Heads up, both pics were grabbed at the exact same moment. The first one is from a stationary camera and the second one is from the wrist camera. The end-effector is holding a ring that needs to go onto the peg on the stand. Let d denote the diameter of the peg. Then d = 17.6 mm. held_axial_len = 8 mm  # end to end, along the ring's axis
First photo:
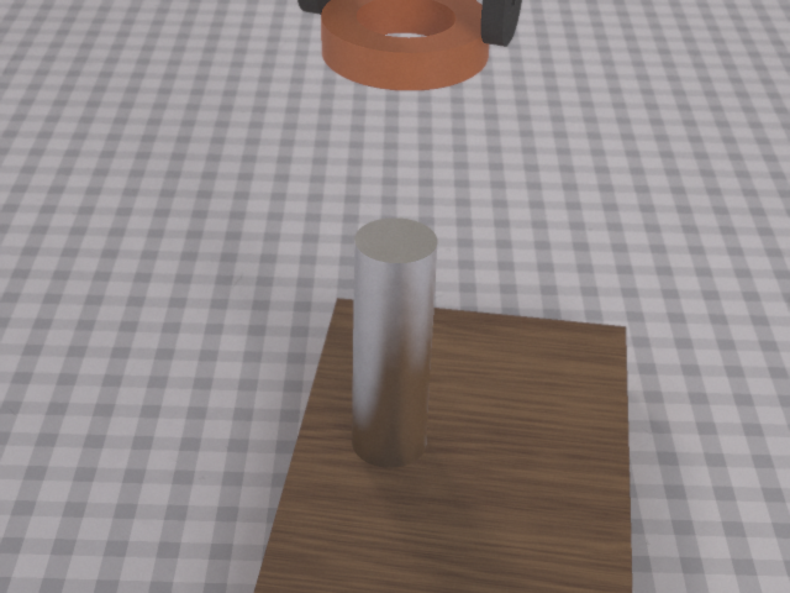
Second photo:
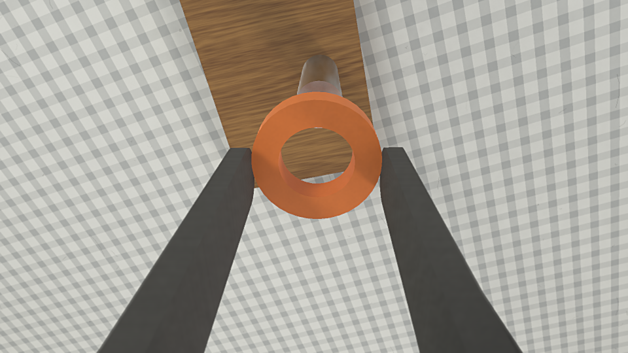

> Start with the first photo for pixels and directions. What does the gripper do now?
It's lined up and straight, so slide it straight on.
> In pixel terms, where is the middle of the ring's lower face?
(405, 53)
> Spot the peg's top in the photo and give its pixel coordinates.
(396, 240)
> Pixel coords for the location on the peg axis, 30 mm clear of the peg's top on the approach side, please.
(400, 113)
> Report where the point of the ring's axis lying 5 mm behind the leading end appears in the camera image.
(405, 29)
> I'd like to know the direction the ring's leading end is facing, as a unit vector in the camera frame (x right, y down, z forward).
[-0.02, 0.81, 0.58]
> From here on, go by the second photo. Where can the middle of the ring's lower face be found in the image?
(316, 151)
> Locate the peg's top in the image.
(319, 105)
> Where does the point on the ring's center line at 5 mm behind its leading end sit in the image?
(316, 159)
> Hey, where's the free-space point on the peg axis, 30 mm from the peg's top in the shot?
(318, 133)
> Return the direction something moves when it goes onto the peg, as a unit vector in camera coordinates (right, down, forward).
[0.02, -0.45, 0.89]
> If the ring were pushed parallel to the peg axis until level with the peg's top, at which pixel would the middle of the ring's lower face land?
(318, 106)
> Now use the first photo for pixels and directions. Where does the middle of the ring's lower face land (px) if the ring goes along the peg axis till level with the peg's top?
(398, 239)
